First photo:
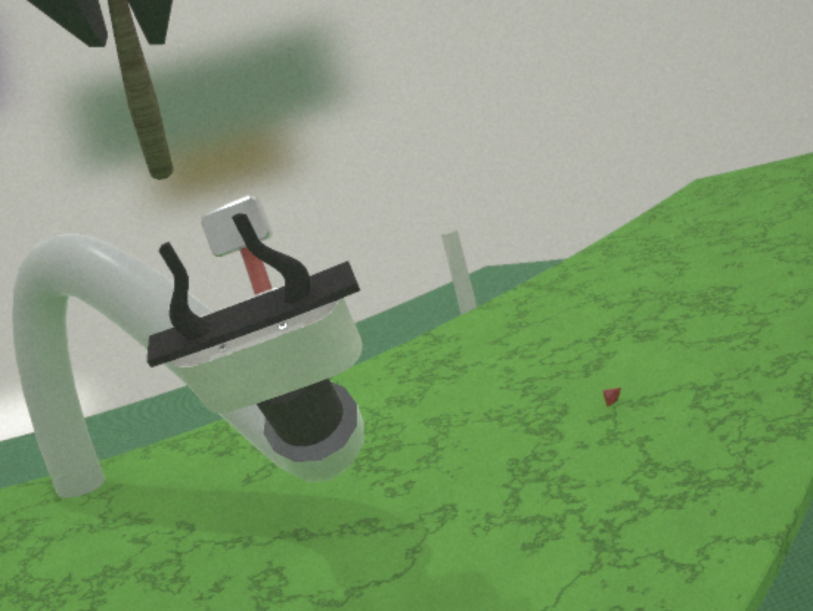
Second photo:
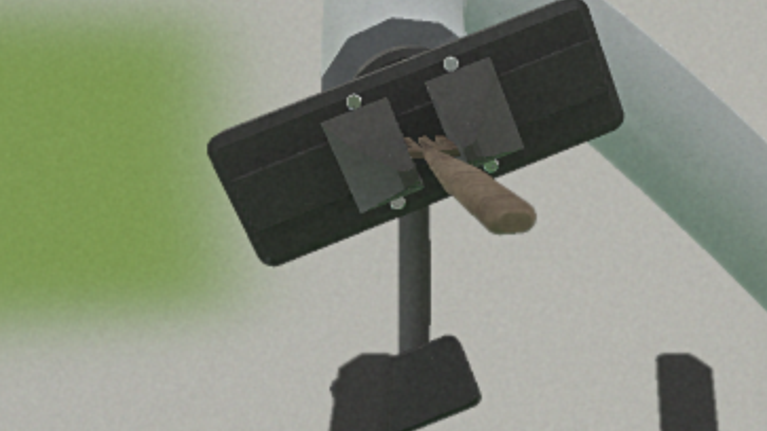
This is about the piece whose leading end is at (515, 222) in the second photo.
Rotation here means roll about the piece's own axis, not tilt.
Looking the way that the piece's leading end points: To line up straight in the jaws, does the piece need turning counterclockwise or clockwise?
Clockwise
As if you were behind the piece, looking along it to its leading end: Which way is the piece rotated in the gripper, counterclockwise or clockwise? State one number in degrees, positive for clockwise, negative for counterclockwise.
-19
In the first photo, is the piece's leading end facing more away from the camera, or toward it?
Away
